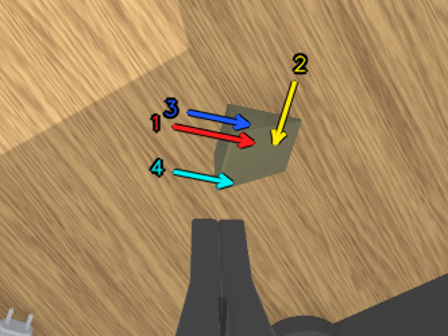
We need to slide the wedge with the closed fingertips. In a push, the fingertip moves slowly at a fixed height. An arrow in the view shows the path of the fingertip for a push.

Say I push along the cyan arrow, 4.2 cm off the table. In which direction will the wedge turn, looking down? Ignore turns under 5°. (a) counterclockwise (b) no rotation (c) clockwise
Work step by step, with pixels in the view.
The push goes from (175, 171) to (230, 182).
In the view, it goes mostly right.
The center of mass is at (248, 145). Projected to the push's height, it's at (251, 162).
The push's line passes below the center of mass.
Pushing right, below the center of mass, turns it counterclockwise.
Answer: a
